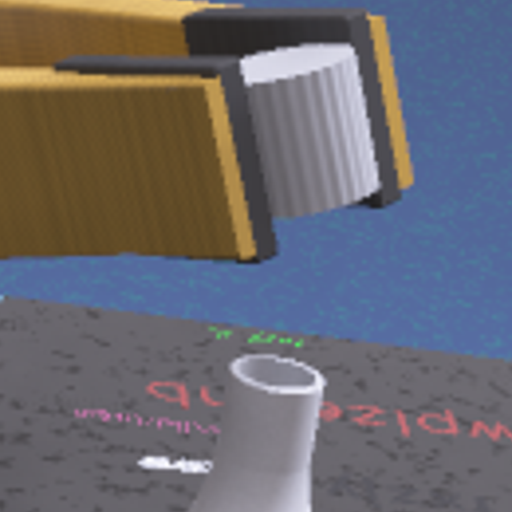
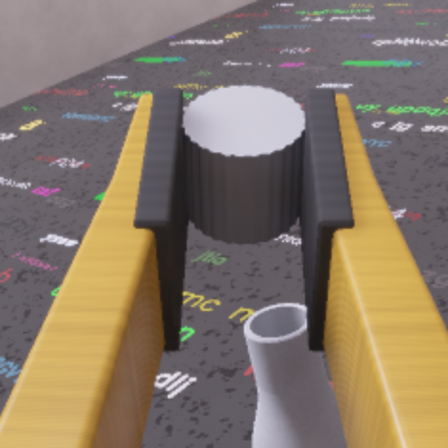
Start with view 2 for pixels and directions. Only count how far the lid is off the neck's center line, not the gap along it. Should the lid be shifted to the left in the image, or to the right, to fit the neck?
It should be shifted to the right.

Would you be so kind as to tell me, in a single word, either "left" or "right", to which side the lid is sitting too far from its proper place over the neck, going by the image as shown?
left

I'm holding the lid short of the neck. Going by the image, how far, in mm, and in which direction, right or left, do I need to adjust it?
1.5 mm, right

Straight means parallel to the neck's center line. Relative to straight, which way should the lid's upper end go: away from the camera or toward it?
Its upper end should go away from the camera.

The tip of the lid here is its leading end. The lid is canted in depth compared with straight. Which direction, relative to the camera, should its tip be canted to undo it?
Toward the camera

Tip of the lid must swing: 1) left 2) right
2

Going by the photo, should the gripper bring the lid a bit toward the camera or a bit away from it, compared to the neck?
A bit away from the camera, 1.2 mm.

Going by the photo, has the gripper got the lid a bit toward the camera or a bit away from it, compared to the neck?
A bit toward the camera, 1.2 mm.

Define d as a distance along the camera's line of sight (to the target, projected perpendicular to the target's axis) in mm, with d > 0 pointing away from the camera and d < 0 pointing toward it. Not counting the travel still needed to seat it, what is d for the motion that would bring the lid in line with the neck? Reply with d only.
1.2
